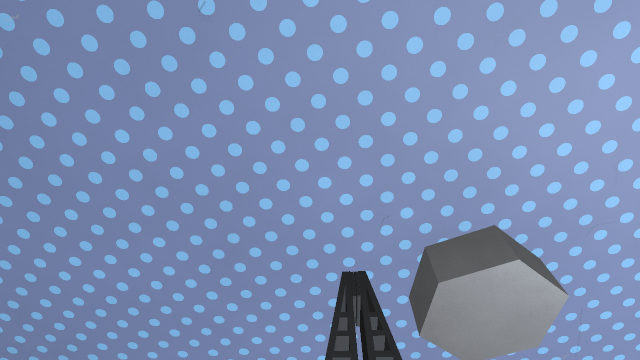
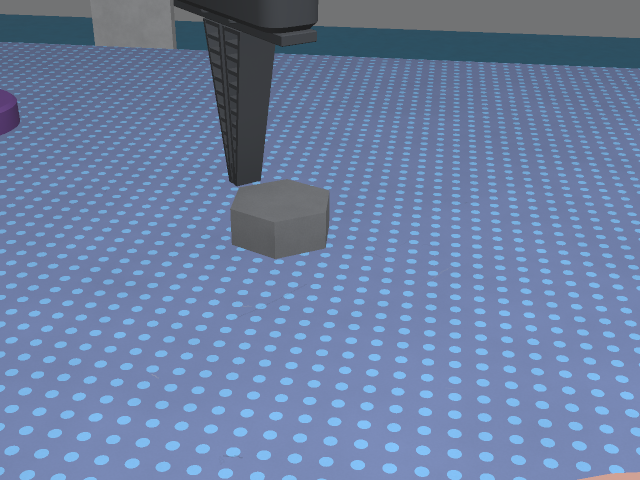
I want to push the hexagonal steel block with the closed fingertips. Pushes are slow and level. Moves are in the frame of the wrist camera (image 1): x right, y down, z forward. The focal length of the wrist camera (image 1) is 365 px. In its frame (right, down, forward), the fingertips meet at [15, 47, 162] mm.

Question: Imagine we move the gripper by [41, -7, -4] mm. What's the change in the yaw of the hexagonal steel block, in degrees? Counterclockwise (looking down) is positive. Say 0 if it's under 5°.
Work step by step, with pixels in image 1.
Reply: The push goes from [353, 286] to [450, 273].
In image 1, it goes mostly right.
The center of mass is at [481, 296].
The push's line passes above the center of mass.
Pushing right, above the center of mass, turns it clockwise.
Answer: -10

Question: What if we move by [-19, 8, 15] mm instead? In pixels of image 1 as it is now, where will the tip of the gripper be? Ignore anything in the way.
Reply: [311, 292]
